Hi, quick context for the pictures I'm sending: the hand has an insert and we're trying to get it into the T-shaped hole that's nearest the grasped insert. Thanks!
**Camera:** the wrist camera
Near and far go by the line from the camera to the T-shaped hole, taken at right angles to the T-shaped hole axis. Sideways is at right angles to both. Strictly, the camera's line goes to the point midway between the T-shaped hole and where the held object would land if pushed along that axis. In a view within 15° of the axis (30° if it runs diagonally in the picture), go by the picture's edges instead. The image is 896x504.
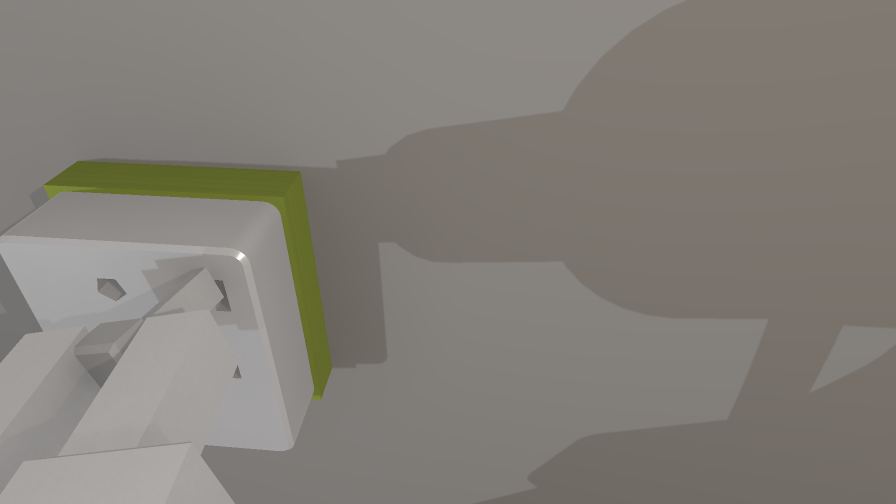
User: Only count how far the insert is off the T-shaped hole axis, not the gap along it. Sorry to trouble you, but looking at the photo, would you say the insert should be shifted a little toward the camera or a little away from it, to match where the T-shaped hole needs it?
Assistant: away
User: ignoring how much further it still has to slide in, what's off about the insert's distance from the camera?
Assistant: it's too close
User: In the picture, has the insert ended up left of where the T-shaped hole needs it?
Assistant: Yes
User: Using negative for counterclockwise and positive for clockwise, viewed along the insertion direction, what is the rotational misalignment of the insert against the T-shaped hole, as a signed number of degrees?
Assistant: -19°
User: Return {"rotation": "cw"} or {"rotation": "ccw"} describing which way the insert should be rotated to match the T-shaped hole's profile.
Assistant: {"rotation": "cw"}
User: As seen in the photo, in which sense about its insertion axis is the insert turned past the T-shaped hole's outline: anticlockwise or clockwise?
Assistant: anticlockwise
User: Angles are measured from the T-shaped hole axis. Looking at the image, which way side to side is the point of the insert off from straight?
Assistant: Right
